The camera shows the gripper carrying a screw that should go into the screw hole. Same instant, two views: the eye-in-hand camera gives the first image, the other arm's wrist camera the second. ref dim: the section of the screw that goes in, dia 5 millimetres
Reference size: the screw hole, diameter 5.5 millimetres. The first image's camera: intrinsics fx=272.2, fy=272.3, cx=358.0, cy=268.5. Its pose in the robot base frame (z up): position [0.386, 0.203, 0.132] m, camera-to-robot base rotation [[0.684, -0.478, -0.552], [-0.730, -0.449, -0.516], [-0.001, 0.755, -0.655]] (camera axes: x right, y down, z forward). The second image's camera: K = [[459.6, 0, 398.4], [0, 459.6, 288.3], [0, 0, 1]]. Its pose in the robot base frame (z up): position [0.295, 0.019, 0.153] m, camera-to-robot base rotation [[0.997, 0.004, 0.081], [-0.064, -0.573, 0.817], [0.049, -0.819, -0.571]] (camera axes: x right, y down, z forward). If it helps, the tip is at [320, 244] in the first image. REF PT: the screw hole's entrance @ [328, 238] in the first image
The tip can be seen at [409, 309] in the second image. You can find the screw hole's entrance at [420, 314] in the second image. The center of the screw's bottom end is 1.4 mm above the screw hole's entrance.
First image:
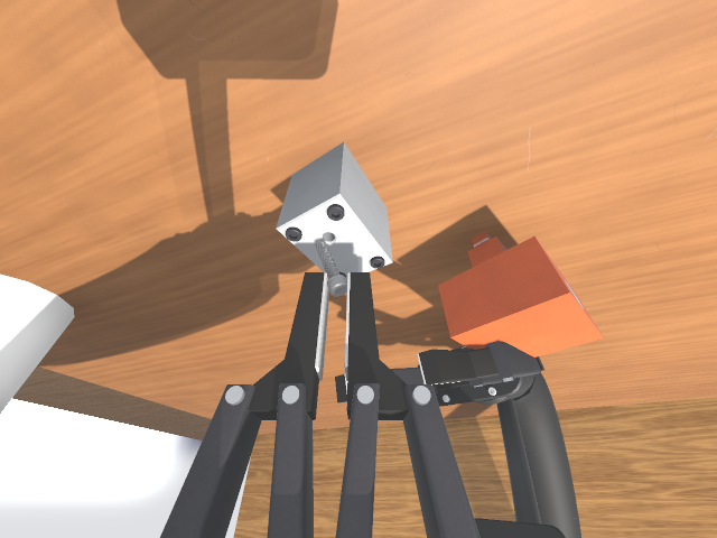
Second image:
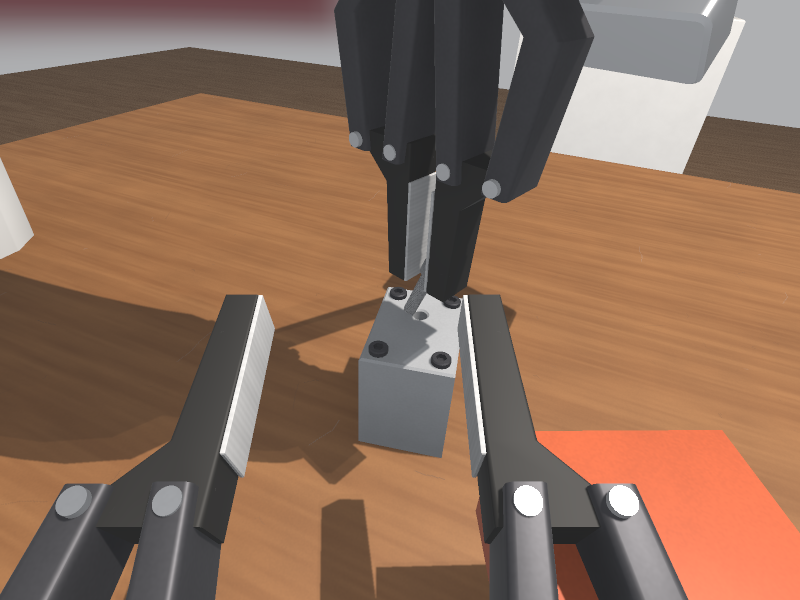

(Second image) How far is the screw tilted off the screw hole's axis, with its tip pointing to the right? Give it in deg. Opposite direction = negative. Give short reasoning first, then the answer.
Tip at [409, 309]
10 mm back along its center line: [418, 294]
If it were straight, that would be at [411, 288]
The difference has a component of 7.6 px to the right
At about 2.71 px/mm, that's 7.6 / 2.71 = 2.8 mm
Its rear end leans asin(2.8 / 10) = 16° that way, so its tip points to the left
Final answer: -16
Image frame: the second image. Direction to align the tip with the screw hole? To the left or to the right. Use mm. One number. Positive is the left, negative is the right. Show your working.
Tip at [409, 309], screw hole at [420, 314]
Gap along the axis ≈ 1.4 mm
Pushed straight in, it lands at [409, 312]
Its miss has a component of 11.1 px to the left
Scale that way ≈ 2.6 px/mm
Offset = 11.1 / 2.6 = 4.3 mm
Final answer: -4.3
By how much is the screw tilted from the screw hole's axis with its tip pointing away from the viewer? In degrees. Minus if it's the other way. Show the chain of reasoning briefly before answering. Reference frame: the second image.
Tip at [409, 309]
10 mm back along its center line: [418, 294]
If it were straight, that would be at [411, 288]
The difference has a component of 3.6 px toward the viewer
At about 1.55 px/mm, that's 3.6 / 1.55 = 2.3 mm
Its rear end leans asin(2.3 / 10) = 13° that way, so its tip points away from the viewer
Final answer: +13
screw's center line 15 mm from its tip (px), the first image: [330, 268]
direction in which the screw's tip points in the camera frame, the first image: [-0.36, -0.71, 0.61]
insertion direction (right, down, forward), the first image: [0.00, -0.76, 0.66]
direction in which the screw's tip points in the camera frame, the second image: [-0.31, 0.61, 0.73]
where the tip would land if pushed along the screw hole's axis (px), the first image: [320, 241]
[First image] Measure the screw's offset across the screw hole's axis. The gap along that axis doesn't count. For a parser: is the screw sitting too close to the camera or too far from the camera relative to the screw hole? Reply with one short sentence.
It is too far from the camera.
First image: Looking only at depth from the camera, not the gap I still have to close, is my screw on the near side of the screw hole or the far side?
It's on the far side.
